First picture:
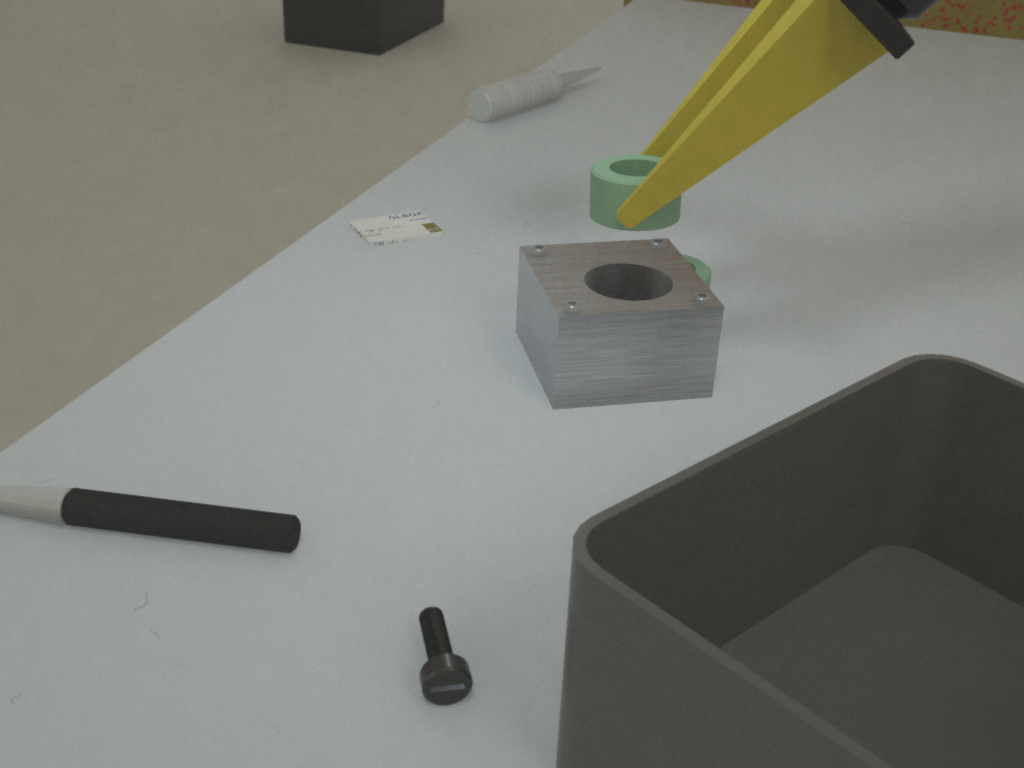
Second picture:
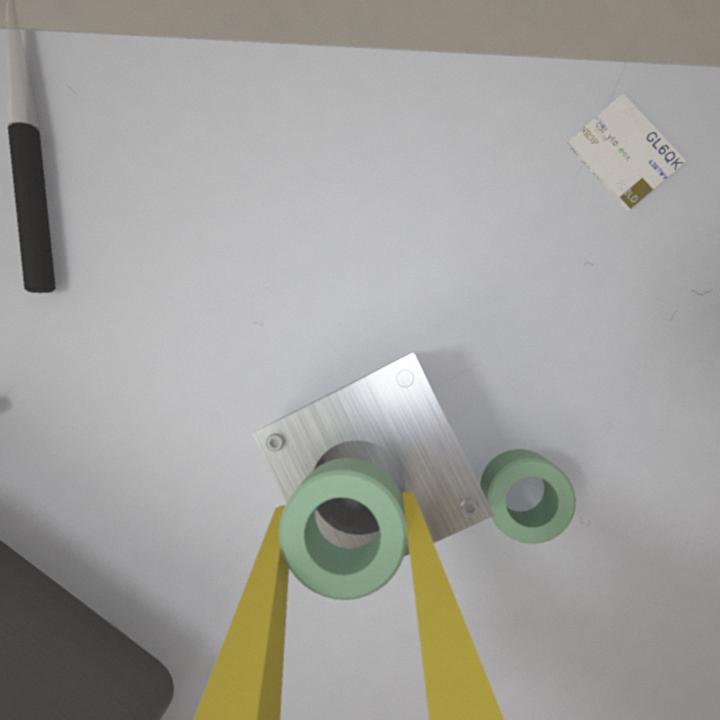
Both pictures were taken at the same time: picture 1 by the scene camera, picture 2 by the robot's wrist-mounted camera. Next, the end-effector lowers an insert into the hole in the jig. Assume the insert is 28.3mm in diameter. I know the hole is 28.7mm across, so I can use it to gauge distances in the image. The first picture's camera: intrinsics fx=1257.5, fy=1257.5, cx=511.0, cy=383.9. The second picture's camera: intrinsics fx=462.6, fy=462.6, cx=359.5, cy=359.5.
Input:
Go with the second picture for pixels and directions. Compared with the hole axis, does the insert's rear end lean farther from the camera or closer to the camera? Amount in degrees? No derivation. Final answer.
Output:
closer, 3°
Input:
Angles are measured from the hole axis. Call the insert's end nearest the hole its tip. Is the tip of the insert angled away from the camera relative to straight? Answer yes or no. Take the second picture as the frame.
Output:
yes
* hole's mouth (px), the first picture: [628, 281]
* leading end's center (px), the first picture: [634, 215]
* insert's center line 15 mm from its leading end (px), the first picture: [636, 168]
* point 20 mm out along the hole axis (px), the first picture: [633, 223]
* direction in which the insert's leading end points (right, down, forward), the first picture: [0.00, 0.89, 0.46]
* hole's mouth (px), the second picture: [357, 487]
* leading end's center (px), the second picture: [348, 514]
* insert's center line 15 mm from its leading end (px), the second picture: [342, 535]
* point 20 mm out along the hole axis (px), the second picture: [350, 510]
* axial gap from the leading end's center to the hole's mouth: 22.8 mm
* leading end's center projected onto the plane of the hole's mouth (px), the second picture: [357, 487]
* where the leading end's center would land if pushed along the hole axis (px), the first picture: [628, 281]
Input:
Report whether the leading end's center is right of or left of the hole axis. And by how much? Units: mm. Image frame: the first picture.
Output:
0.0 mm
